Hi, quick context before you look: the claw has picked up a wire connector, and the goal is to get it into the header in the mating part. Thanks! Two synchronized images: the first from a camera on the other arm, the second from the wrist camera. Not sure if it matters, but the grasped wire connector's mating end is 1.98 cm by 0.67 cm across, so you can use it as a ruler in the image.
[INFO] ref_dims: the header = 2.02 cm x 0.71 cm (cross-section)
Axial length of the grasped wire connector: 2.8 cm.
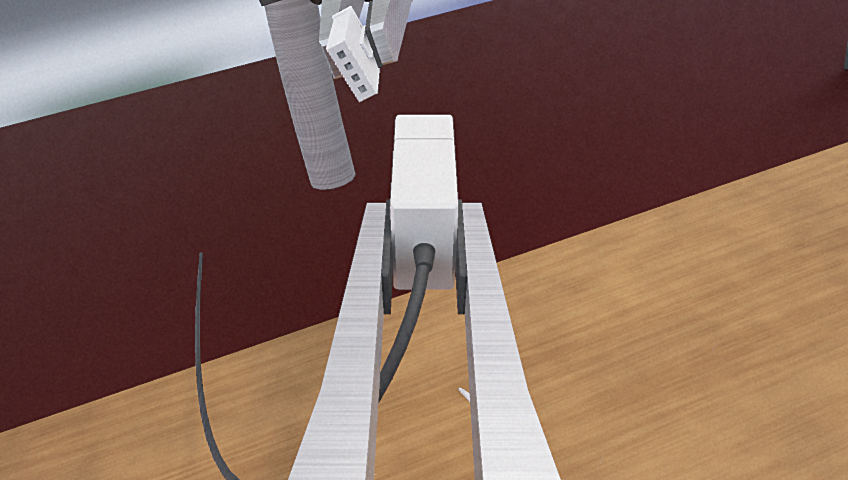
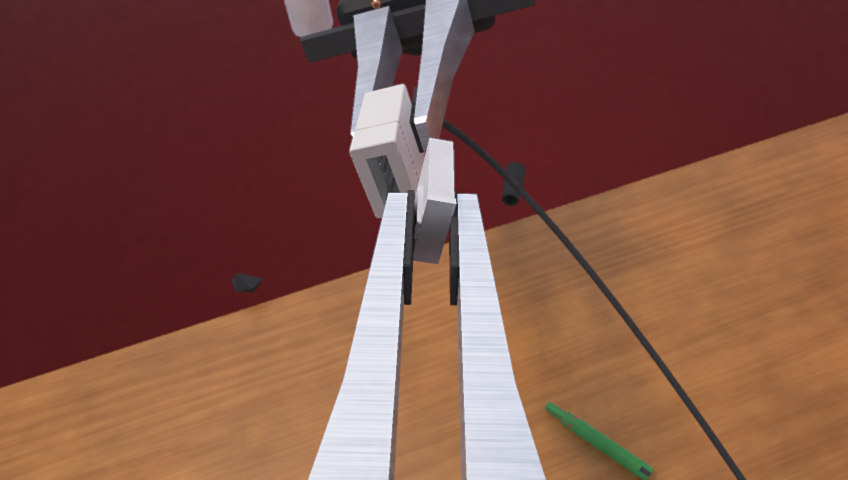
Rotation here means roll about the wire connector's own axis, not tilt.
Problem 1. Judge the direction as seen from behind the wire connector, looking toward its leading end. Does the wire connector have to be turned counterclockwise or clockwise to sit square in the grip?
counterclockwise
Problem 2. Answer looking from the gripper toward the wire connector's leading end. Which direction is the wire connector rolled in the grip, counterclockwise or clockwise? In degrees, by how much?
clockwise, 11 degrees
